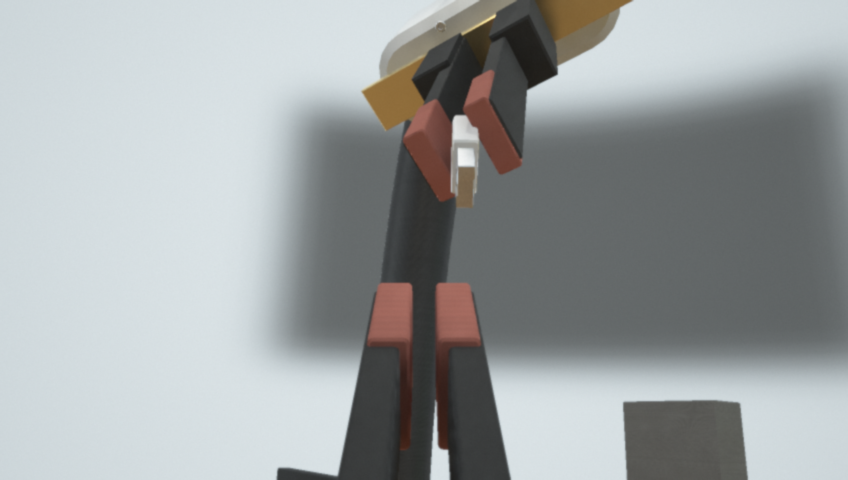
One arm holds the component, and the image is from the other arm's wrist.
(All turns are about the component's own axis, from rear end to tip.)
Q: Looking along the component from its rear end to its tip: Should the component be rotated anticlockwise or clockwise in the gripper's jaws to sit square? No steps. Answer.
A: clockwise
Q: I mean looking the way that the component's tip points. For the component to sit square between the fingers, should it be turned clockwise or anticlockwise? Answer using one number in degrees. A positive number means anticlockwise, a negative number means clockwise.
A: -31.6
